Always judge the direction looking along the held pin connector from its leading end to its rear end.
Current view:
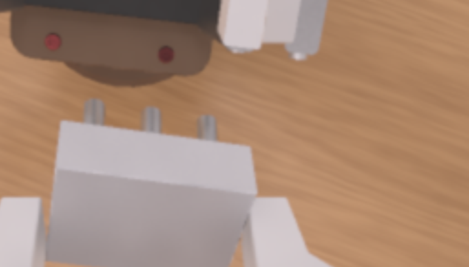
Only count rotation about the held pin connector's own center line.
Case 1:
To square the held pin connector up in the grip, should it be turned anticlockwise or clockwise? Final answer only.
clockwise
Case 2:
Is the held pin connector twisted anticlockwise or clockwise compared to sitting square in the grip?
anticlockwise
